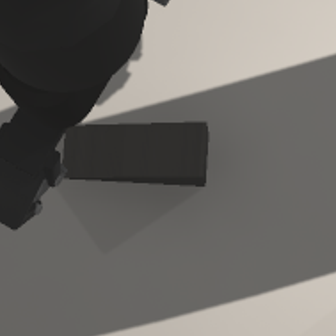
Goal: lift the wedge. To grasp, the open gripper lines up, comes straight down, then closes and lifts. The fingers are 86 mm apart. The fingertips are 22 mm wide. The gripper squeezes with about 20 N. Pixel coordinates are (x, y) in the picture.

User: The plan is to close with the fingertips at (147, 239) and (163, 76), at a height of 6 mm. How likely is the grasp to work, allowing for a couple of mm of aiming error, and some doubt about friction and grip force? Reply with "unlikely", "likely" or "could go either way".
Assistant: likely
